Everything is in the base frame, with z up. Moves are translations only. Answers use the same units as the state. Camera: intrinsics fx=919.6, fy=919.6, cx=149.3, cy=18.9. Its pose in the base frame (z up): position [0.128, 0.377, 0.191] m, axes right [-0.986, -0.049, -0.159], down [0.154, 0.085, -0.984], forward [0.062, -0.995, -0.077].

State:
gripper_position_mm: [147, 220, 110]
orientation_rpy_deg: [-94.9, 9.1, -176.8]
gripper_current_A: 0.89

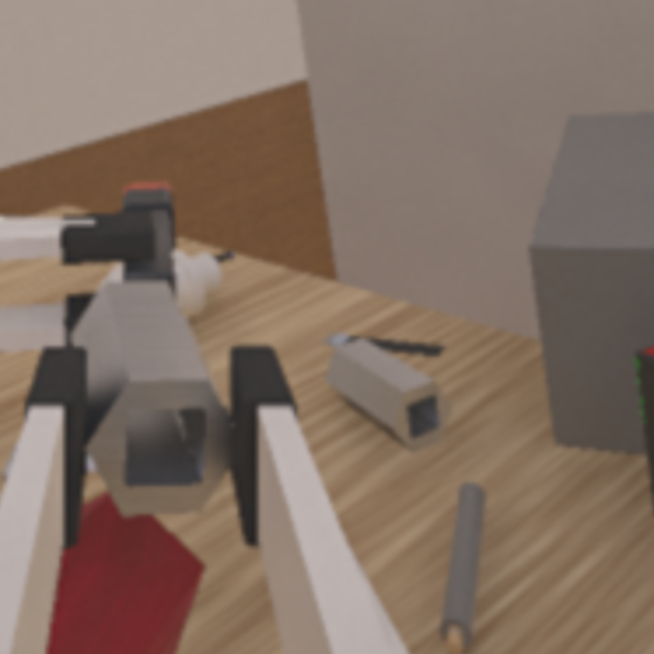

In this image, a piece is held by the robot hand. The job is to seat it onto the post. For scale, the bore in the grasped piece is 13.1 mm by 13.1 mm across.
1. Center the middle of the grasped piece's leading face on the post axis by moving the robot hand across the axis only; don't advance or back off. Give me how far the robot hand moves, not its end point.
[-4, 0, 0]
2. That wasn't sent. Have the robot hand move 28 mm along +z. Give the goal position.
[147, 220, 138]
